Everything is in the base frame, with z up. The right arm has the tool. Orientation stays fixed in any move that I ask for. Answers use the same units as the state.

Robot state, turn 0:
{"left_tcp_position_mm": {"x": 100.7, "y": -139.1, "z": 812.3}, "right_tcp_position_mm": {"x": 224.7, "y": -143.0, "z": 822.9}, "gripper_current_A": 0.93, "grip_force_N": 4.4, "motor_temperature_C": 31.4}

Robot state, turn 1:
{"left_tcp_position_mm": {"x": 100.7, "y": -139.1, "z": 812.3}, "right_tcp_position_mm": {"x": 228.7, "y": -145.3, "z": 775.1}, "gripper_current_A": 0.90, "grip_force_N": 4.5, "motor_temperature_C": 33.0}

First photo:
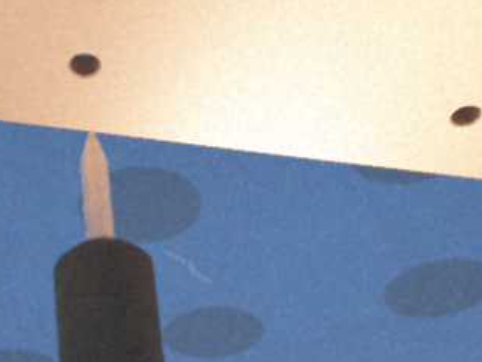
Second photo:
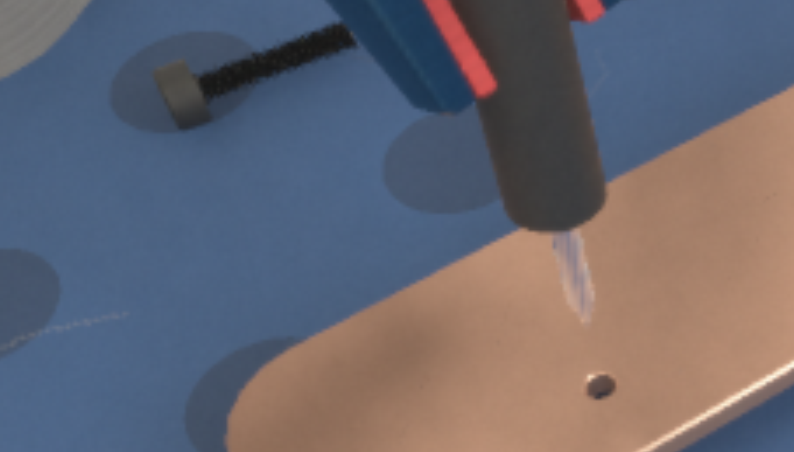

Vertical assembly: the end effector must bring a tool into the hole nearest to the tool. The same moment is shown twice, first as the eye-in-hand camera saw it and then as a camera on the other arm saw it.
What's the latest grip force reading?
4.5 N
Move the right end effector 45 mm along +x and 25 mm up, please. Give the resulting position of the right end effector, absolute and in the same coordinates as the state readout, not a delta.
{"x": 273.7, "y": -145.3, "z": 800.1}
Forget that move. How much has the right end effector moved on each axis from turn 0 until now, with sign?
{"x": 4.0, "y": -2.3, "z": -47.8}
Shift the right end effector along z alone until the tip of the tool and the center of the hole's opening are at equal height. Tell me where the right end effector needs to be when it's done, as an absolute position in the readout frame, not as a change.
{"x": 228.7, "y": -145.3, "z": 764.5}
